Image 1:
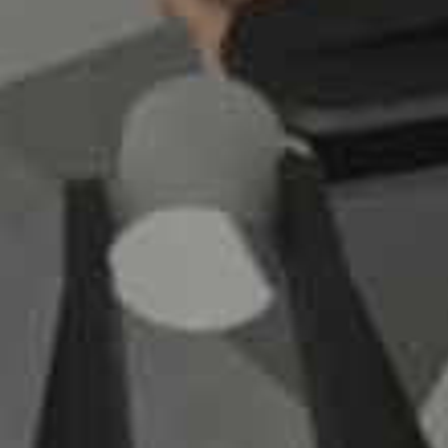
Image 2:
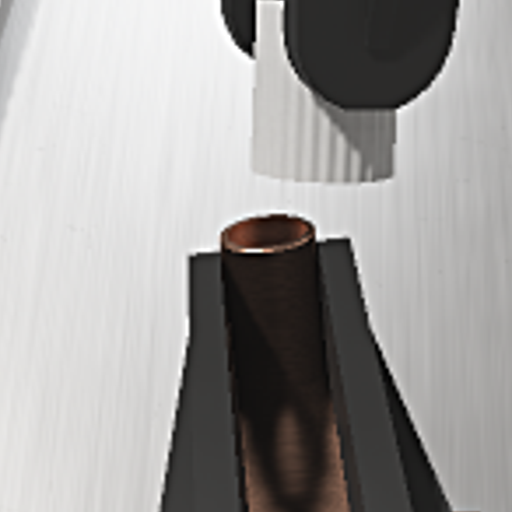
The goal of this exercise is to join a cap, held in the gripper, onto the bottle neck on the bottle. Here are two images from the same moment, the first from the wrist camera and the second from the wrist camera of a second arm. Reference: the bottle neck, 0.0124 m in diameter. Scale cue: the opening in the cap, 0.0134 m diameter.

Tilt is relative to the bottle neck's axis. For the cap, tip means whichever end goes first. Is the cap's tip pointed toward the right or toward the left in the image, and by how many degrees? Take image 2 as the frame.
Toward the left, 7°
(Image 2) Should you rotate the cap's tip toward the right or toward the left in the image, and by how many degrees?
Toward the right, 7°
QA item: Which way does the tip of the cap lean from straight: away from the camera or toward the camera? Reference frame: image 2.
The tip leans 11° toward the camera.
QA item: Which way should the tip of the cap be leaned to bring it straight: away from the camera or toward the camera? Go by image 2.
The tip should be leaned 11° away from the camera.
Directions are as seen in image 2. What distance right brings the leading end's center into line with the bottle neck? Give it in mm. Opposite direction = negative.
-8
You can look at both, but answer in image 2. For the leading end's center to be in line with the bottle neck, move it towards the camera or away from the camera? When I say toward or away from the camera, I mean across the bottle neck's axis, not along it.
towards
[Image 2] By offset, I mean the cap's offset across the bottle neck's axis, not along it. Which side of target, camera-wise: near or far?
Far.
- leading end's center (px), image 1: (203, 136)
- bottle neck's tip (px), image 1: (267, 167)
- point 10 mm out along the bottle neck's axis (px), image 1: (277, 230)
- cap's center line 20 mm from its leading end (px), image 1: (195, 252)
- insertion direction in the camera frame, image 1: [-0.15, -0.75, 0.65]
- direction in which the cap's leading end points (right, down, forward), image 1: [-0.02, -0.62, 0.79]
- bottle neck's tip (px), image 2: (266, 231)
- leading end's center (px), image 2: (322, 172)
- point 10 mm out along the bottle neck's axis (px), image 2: (259, 157)
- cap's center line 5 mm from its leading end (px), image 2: (323, 135)
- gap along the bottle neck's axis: 3 mm
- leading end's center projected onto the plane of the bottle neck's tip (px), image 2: (324, 194)
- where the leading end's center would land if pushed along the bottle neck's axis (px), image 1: (201, 117)
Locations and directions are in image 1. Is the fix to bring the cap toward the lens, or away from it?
Away from the lens, 12 mm.
